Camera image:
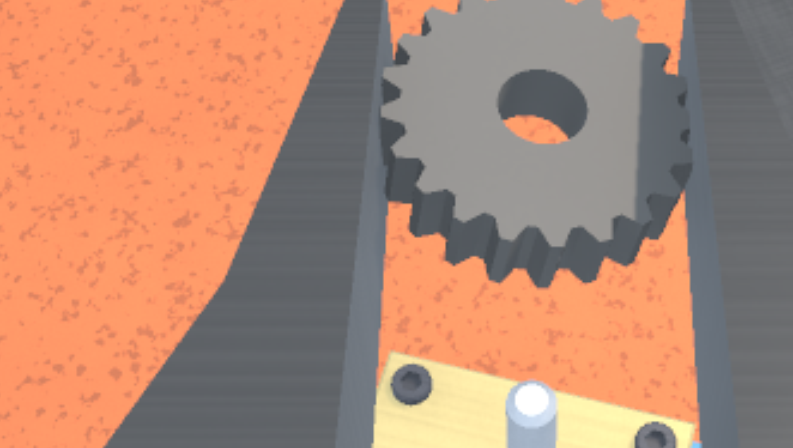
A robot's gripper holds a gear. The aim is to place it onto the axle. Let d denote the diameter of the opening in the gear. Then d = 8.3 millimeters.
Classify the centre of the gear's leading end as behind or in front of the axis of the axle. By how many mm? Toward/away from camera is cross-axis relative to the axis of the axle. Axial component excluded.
1.6 mm behind
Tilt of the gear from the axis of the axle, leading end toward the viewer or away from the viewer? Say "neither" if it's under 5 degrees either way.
neither
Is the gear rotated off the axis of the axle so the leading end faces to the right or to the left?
left
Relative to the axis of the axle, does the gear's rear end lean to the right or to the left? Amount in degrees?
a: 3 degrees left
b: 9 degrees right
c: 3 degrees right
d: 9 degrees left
b
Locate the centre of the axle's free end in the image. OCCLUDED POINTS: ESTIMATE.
(531, 399)
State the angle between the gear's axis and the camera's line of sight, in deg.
35
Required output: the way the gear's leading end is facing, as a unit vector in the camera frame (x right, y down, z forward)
[-0.16, 0.59, 0.80]
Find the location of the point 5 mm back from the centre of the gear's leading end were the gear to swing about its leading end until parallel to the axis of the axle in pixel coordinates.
(529, 120)
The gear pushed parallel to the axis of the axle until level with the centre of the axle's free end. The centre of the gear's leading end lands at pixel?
(530, 388)
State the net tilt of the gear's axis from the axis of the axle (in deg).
9
